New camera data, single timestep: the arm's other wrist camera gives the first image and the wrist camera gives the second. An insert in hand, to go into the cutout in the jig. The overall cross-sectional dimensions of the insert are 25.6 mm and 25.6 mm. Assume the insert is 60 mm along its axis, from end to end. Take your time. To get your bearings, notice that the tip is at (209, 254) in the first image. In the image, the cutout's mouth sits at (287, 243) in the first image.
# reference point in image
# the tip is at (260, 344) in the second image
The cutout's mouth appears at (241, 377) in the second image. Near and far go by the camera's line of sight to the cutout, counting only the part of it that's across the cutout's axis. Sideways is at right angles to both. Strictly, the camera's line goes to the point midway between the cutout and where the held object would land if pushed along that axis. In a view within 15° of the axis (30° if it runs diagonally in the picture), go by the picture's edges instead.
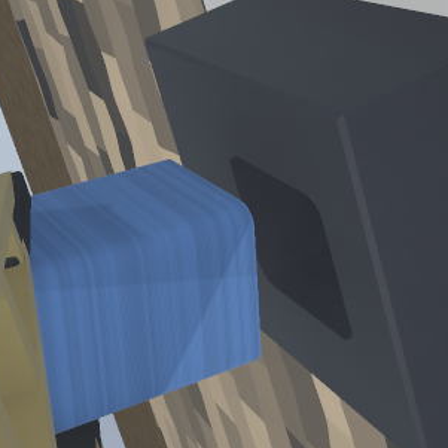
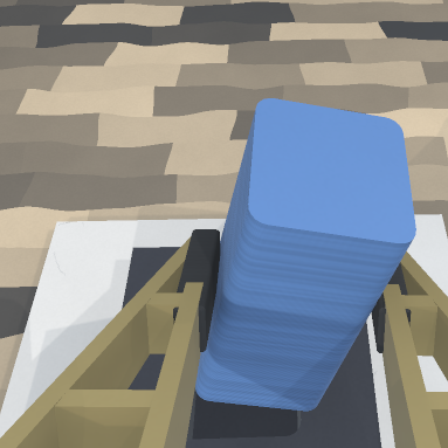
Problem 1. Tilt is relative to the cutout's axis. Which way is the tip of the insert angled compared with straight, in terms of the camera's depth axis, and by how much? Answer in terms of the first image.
Away from the camera, 10°
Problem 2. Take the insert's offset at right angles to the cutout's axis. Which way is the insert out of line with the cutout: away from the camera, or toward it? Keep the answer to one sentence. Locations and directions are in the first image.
It is out of line toward the camera.
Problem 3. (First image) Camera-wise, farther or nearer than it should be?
Nearer
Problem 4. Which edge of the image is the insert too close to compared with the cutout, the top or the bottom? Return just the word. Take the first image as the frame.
top
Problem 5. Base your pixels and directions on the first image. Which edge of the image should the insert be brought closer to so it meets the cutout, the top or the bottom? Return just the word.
bottom
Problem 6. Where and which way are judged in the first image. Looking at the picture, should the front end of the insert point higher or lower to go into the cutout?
higher
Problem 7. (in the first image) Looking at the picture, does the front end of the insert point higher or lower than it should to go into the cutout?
lower
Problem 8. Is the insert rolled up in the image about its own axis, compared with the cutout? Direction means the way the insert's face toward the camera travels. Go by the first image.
No
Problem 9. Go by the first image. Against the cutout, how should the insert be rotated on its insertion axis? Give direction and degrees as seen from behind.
Anticlockwise 2°
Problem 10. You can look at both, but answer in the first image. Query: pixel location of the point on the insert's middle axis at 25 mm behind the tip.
(63, 300)
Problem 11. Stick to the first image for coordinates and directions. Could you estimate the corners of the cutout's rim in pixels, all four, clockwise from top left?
(226, 150), (316, 200), (356, 348), (263, 278)
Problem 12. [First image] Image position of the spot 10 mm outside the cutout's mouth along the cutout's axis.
(235, 270)
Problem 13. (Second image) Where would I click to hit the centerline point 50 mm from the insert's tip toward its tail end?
(317, 202)
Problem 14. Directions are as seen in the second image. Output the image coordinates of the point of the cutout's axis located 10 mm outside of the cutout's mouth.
(239, 353)
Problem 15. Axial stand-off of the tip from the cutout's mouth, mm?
13.3 mm
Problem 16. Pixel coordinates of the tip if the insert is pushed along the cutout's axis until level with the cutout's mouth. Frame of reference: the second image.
(262, 376)
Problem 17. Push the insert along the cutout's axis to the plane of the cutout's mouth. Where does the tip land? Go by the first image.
(280, 218)
